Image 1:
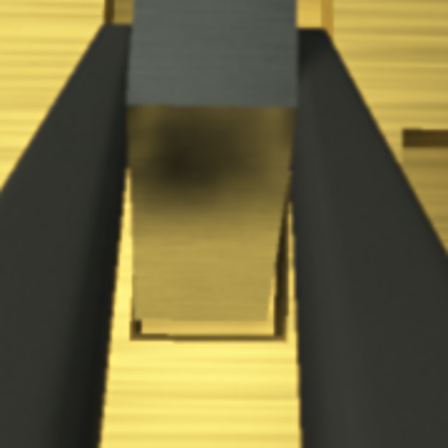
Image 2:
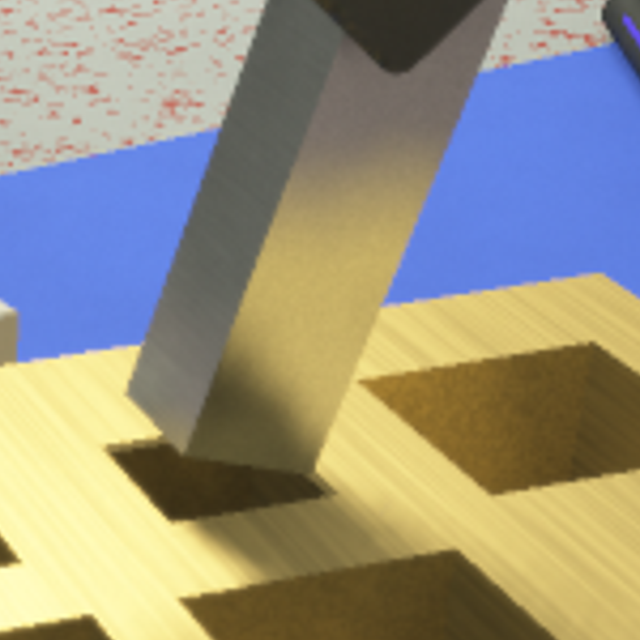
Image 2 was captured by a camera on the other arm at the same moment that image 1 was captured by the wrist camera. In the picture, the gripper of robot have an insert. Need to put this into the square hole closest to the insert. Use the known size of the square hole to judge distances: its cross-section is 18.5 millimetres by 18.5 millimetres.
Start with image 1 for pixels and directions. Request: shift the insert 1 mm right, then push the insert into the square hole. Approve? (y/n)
No. Tilt the insert's top 18° down in the image, pivoting on its tip. Then make that move, and slide it straight in.
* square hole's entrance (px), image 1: [211, 255]
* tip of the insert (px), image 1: [203, 252]
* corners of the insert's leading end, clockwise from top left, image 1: [142, 186], [267, 188], [266, 321], [134, 319]
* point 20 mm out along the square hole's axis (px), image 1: [212, 248]
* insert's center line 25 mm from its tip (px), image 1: [207, 171]
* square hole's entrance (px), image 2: [217, 469]
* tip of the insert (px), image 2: [216, 434]
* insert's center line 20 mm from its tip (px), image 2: [284, 260]
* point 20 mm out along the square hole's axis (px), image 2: [231, 297]
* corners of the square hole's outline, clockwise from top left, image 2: [107, 447], [257, 422], [331, 492], [173, 520]
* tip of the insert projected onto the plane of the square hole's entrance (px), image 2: [214, 465]
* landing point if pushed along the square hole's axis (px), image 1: [202, 253]

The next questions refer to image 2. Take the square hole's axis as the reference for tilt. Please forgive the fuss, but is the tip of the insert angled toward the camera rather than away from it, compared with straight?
Yes
